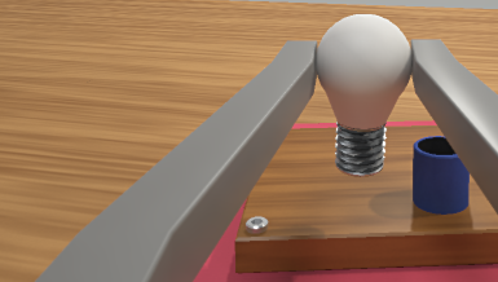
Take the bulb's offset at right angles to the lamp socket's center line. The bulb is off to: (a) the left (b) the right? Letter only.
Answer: a
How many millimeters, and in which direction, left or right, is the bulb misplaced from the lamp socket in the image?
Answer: 24.0 mm, left
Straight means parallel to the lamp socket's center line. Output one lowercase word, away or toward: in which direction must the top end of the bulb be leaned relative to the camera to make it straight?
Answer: away
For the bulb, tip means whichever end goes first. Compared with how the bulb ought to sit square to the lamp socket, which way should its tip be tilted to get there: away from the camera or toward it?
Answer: Toward it
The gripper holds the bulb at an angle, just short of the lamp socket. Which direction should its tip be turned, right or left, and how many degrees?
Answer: Right, 3 degrees
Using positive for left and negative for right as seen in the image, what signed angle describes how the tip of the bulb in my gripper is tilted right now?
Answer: 3°
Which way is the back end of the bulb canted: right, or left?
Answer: It's canted right.
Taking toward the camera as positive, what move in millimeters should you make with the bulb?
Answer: -19.9 mm
